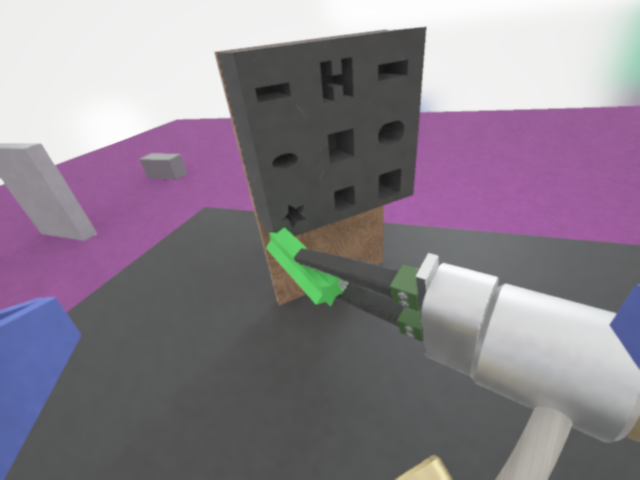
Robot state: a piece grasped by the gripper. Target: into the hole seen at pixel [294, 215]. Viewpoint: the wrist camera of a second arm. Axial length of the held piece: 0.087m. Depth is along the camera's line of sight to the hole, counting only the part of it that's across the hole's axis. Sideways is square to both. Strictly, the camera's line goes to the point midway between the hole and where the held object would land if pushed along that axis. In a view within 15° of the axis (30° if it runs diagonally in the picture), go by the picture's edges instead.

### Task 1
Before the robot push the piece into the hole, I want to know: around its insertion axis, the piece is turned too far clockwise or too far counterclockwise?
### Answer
Too far counterclockwise

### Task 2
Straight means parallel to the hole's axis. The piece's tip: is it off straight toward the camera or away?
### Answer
Toward, by 4°.

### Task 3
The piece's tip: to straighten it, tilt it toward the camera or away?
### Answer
Away, by 4°.

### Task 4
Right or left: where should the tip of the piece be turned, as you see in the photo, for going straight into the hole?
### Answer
right

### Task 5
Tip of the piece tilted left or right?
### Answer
Left

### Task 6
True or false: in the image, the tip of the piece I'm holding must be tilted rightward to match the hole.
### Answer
True

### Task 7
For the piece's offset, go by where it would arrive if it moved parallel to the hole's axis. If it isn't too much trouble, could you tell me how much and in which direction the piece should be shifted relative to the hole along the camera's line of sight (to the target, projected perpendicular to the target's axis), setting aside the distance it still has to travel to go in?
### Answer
7.8 mm toward the camera

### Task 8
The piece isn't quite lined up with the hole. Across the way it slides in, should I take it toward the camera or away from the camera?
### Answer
toward

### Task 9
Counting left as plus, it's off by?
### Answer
26.4 mm
